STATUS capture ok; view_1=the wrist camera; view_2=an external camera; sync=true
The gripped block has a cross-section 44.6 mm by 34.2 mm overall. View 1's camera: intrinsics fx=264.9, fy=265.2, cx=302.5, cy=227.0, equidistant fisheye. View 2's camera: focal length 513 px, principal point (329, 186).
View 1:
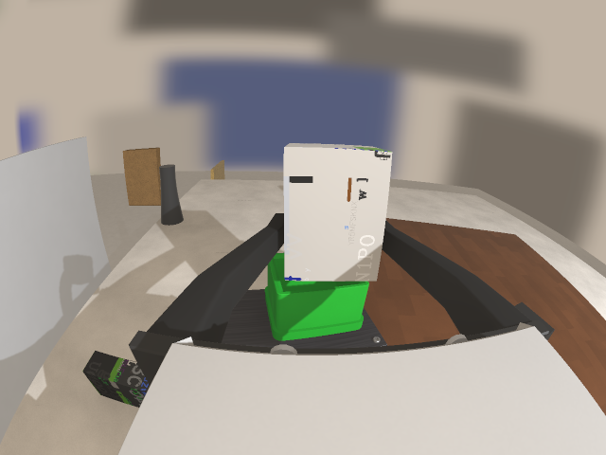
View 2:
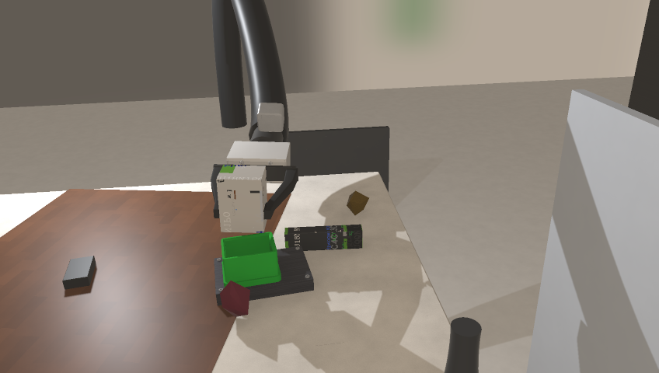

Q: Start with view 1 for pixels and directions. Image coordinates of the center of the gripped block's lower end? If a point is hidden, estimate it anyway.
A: (328, 264)
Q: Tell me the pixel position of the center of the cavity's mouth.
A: (315, 268)
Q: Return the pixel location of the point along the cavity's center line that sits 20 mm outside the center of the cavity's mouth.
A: (318, 239)
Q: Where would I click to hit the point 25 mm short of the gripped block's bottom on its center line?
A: (331, 220)
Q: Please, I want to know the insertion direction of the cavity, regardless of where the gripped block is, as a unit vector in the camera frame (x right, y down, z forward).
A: [-0.07, 0.91, 0.40]
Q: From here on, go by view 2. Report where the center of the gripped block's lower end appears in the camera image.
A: (245, 224)
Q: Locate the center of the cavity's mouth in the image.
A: (248, 244)
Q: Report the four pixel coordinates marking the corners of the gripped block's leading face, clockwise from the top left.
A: (227, 215), (267, 216), (263, 233), (220, 232)
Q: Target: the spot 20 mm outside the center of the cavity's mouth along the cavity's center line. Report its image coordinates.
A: (246, 227)
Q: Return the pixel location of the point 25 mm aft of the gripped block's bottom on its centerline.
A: (243, 203)
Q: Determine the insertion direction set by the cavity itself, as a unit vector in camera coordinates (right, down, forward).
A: [0.03, 0.92, 0.40]
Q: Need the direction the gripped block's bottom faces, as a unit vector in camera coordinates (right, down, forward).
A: [-0.02, 0.89, 0.45]
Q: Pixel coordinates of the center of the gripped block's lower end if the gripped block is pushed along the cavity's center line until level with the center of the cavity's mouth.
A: (246, 236)
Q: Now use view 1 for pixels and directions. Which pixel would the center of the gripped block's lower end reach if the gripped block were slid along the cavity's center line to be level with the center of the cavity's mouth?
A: (325, 286)
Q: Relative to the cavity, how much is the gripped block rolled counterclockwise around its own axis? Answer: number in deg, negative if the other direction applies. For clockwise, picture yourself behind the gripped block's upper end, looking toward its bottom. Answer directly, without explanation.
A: -14
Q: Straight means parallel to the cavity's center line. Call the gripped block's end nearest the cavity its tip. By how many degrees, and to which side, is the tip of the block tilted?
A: 3° to the right
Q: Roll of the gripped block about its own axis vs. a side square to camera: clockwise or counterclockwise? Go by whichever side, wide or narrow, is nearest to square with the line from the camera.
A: counterclockwise
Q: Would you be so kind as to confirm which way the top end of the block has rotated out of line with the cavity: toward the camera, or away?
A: Away
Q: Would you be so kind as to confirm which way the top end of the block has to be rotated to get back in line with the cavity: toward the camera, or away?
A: Toward
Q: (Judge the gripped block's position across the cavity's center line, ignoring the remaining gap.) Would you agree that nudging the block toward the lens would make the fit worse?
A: Yes
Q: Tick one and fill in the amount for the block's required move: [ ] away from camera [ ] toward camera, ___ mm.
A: Away from camera, 17.6 mm
